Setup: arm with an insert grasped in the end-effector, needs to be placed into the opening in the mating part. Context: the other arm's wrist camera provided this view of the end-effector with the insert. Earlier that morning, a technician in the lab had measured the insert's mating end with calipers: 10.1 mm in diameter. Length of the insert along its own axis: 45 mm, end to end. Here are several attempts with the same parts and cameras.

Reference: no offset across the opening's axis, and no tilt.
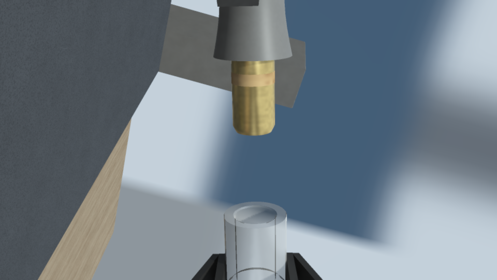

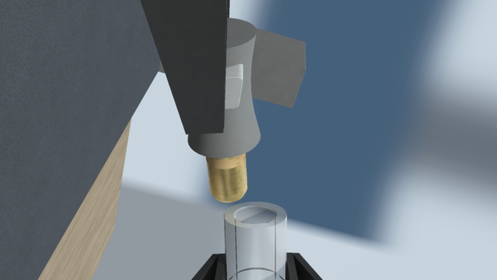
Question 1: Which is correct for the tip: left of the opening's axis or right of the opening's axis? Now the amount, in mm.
Left, 6.7 mm
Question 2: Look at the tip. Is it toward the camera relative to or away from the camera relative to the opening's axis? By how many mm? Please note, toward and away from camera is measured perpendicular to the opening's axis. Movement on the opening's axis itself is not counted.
Away, 9.3 mm
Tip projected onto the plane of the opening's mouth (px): (229, 200)
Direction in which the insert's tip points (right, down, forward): [0.04, 0.83, 0.56]

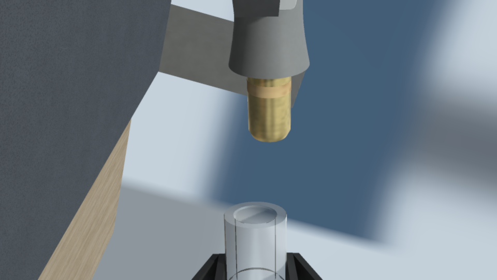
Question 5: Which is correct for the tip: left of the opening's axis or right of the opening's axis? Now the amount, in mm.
Right, 3.7 mm
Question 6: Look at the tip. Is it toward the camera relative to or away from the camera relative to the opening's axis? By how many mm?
Away, 0.3 mm
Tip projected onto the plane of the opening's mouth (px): (270, 213)
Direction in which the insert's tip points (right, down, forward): [0.03, 0.87, 0.49]

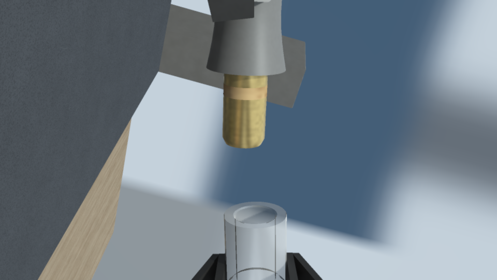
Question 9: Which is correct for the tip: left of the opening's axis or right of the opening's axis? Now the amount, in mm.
Left, 2.6 mm
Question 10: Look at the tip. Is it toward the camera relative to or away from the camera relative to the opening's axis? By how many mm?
Toward, 1.3 mm
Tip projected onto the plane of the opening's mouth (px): (244, 216)
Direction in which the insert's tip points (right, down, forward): [-0.04, 0.95, 0.31]

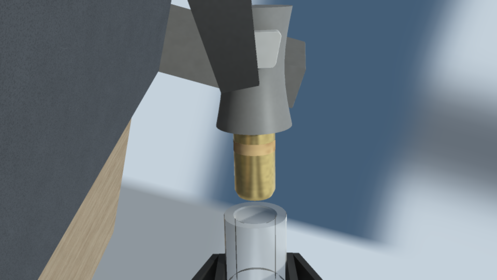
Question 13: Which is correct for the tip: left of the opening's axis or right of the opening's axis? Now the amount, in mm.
Right, 0.1 mm
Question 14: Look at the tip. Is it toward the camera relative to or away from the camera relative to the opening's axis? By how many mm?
0.0 mm
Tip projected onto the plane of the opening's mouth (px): (255, 214)
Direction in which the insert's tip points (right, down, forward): [0.02, 0.96, 0.29]

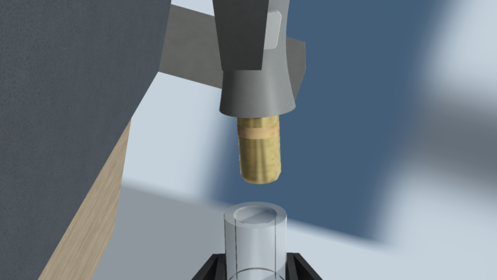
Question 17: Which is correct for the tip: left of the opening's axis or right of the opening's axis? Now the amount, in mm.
Right, 1.6 mm
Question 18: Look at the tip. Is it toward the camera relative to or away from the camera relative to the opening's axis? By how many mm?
Away, 0.9 mm
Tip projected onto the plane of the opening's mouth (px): (261, 212)
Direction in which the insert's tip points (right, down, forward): [0.06, 0.95, 0.31]

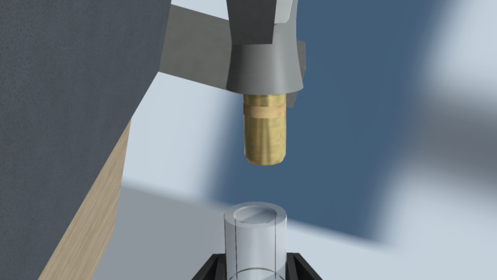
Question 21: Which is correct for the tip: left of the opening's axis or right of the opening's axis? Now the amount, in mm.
Right, 2.6 mm
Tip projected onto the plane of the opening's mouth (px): (265, 214)
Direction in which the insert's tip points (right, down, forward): [0.02, 0.96, 0.29]

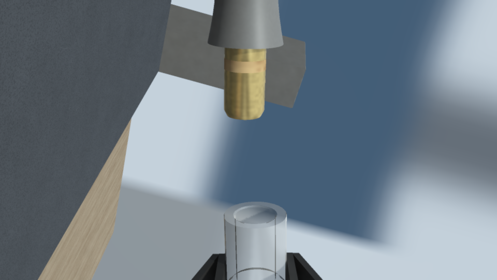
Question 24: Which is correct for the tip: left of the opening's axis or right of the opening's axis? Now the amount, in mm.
Left, 2.4 mm
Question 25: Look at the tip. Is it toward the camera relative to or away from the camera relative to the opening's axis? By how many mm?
Away, 6.2 mm
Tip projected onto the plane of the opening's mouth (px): (245, 204)
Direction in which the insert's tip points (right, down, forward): [-0.02, 0.94, 0.33]
